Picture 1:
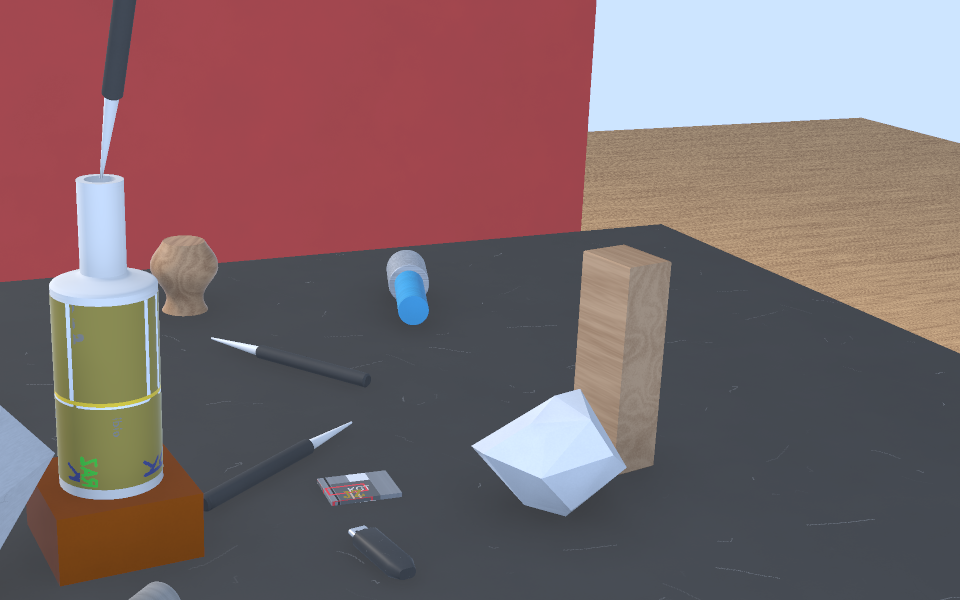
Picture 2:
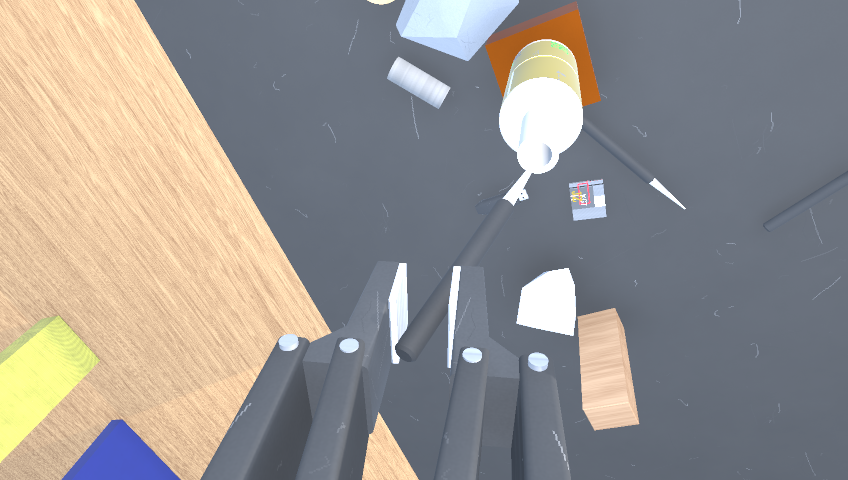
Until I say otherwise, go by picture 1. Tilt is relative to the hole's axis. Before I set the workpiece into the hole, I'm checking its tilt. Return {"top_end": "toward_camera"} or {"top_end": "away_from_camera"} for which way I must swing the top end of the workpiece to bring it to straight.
{"top_end": "away_from_camera"}
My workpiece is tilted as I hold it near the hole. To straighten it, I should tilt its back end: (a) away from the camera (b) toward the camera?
a
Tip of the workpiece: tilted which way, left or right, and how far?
8° to the left
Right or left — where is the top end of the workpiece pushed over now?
It is pushed over to the right.
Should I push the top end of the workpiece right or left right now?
Left
